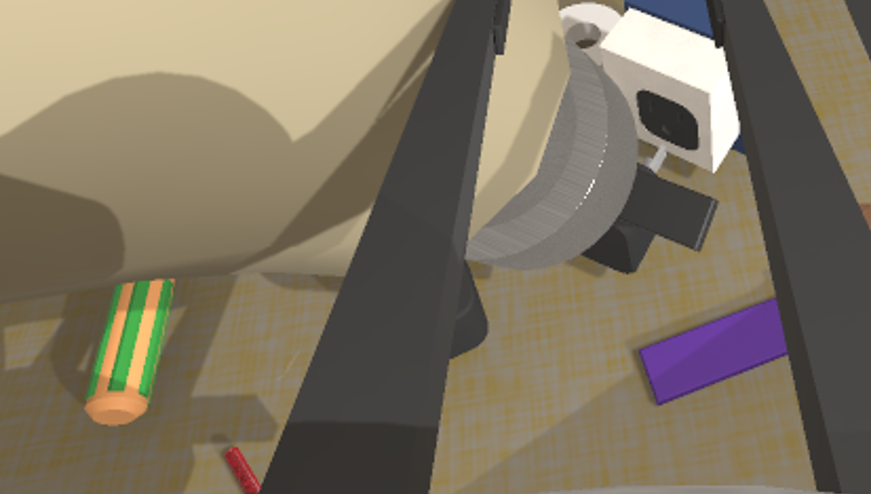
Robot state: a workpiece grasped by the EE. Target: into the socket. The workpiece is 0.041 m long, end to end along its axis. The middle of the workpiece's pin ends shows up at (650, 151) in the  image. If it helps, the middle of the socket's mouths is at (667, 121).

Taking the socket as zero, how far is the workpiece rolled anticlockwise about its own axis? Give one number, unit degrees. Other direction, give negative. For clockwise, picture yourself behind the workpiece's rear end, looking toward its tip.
0
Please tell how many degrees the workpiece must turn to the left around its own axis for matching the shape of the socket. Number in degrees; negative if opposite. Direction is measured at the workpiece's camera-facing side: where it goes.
0
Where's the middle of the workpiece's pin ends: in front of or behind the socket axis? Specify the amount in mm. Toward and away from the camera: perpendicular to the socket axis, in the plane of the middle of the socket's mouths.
Behind, 2.6 mm
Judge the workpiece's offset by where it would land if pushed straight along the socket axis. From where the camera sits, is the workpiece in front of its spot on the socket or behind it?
behind
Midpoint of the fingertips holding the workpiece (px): (624, 206)
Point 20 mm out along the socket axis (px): (640, 160)
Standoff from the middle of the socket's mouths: 13.4 mm
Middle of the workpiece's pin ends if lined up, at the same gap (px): (649, 146)
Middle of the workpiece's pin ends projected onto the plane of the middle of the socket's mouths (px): (667, 125)
